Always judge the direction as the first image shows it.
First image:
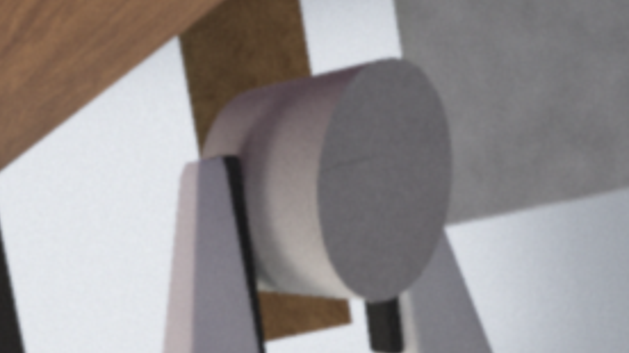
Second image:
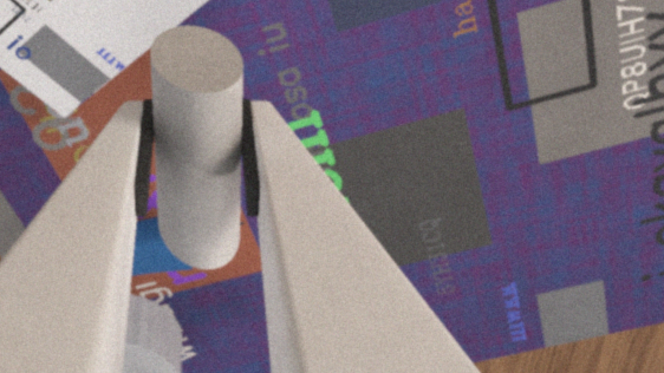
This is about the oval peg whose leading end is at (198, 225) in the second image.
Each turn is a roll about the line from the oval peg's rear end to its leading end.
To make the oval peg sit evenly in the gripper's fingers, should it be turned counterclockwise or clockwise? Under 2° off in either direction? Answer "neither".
counterclockwise
